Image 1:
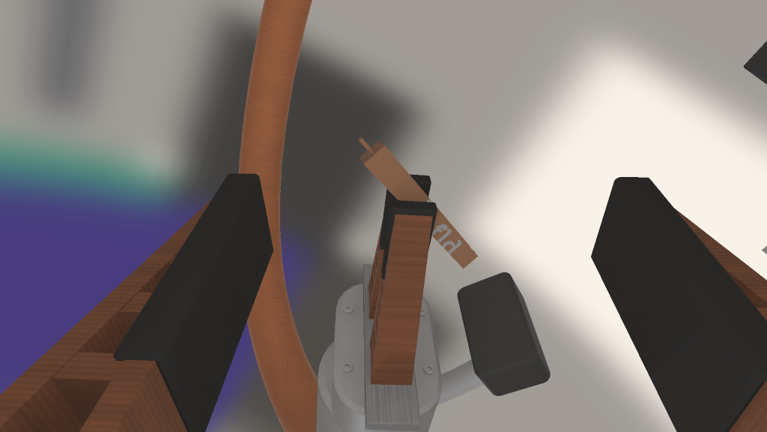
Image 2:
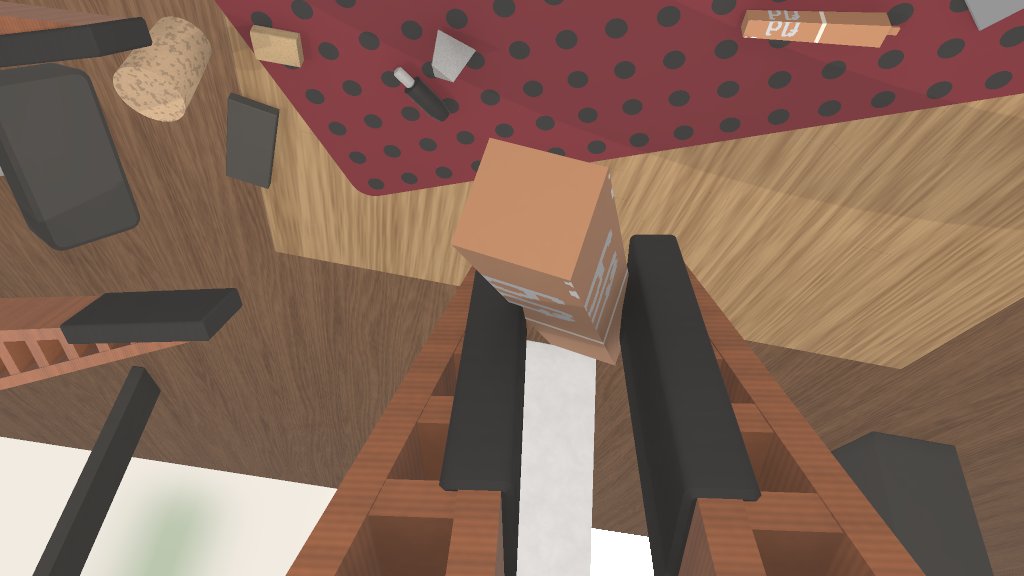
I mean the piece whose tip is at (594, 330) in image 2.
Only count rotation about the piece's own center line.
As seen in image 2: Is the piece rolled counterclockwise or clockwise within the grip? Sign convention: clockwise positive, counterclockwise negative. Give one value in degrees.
18.1

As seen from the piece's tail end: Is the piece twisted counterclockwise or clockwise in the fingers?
Clockwise

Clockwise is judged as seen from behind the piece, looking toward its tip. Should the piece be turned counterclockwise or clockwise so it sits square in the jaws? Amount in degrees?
18.1° counterclockwise
